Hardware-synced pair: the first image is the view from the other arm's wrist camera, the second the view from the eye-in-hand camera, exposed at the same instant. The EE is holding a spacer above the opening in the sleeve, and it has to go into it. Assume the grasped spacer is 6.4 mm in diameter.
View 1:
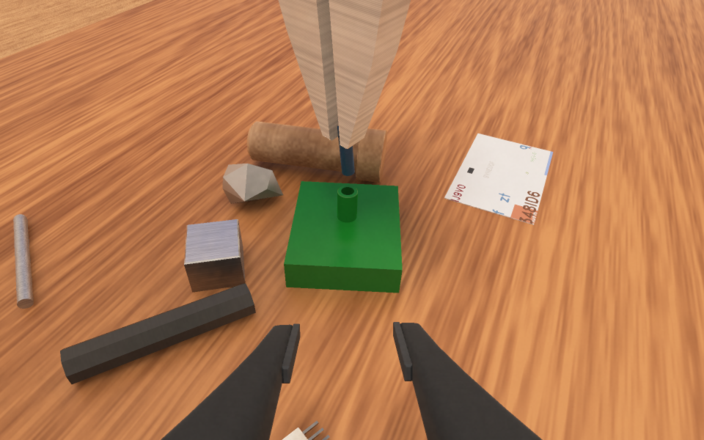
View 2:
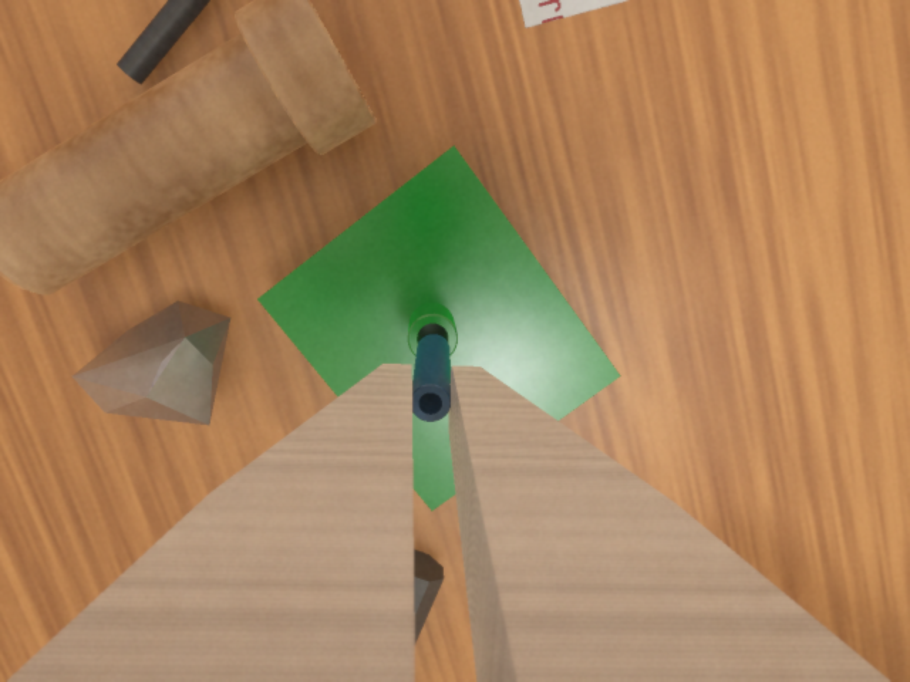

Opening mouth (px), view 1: (347,191)
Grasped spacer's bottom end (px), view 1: (348,171)
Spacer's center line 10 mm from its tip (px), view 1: (346,155)
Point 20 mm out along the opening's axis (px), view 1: (348,157)
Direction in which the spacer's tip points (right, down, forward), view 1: [0.07, 0.71, 0.71]
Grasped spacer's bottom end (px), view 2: (433,350)
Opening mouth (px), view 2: (432,339)
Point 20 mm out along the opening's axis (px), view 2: (434,360)
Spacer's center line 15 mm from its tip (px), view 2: (431,378)
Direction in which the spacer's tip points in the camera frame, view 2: [0.01, -0.31, 0.95]
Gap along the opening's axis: 11.8 mm
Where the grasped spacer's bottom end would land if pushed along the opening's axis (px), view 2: (432,338)
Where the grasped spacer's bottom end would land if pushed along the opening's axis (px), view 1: (347,190)

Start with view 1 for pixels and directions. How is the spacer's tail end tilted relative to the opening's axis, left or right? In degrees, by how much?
Left, 5 deg

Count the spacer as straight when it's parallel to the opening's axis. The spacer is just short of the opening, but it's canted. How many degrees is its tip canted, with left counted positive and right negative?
-5°

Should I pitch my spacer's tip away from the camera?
No.

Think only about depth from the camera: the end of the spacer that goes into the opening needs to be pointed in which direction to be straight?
Toward the camera

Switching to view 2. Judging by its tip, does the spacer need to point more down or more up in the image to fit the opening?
down
